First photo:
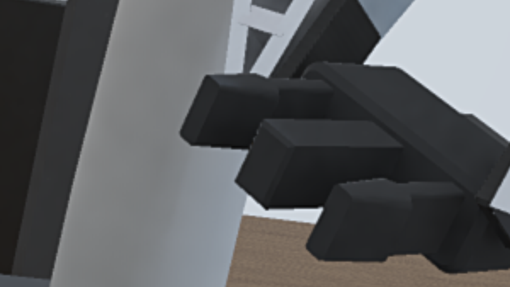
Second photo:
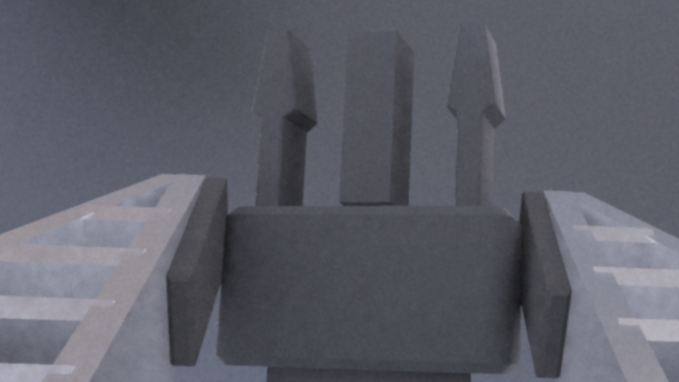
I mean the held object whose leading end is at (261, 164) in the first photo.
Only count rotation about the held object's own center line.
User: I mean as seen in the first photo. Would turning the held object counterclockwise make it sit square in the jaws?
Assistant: yes
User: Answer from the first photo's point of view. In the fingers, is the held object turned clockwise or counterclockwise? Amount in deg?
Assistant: clockwise, 16°
